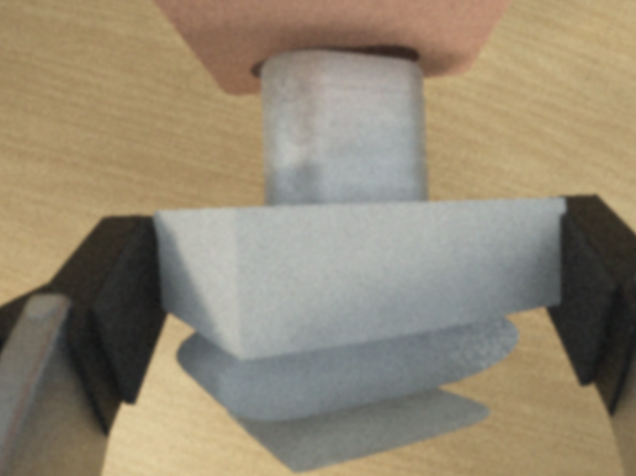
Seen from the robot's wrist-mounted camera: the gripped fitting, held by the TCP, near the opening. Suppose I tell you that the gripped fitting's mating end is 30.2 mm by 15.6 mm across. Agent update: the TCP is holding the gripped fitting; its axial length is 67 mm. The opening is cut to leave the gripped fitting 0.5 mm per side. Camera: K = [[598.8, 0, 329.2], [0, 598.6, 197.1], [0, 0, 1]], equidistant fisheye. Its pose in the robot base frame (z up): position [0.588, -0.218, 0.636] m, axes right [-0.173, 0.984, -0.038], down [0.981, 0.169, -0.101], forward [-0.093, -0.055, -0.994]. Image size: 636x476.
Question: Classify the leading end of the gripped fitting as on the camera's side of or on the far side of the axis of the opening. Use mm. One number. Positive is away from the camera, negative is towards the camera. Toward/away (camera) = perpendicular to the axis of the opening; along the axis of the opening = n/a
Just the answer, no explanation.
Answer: -3.7

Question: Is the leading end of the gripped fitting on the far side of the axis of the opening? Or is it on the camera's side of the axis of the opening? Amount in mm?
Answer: camera's side, 3.7 mm

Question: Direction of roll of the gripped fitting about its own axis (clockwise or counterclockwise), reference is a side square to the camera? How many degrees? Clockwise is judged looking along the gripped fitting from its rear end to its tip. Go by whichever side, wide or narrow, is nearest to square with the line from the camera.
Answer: clockwise, 30.5°

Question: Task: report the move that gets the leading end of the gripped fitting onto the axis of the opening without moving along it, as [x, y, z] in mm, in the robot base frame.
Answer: [0.4, -1.6, -3.7]

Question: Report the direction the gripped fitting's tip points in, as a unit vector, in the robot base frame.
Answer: [-0.98, -0.20, 0.09]

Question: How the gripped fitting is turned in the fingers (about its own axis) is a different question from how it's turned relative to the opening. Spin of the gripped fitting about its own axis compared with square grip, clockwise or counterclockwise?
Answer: clockwise

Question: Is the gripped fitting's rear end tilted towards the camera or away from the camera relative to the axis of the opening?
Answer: away

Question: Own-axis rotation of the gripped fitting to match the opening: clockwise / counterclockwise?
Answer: counterclockwise

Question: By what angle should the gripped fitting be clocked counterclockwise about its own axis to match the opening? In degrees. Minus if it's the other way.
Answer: 30.4

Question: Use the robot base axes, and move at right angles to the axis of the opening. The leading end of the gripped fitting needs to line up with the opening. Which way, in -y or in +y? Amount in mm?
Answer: -y, 1.6 mm

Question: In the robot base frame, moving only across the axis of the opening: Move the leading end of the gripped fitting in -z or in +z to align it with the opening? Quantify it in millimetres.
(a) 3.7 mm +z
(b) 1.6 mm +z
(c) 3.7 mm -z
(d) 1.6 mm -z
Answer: c

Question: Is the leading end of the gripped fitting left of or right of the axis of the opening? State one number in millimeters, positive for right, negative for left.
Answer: 1.7

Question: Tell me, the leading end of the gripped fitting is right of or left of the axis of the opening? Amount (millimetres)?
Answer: right, 1.7 mm

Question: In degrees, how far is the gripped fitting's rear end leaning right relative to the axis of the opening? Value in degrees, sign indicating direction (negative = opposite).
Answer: -3.4

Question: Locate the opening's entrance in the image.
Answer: (335, 64)

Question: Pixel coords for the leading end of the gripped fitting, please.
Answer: (344, 64)

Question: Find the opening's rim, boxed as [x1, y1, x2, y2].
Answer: [250, 44, 419, 81]

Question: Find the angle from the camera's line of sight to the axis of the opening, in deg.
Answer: 71.4°

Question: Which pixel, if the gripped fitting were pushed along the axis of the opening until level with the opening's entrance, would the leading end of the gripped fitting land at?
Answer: (343, 56)
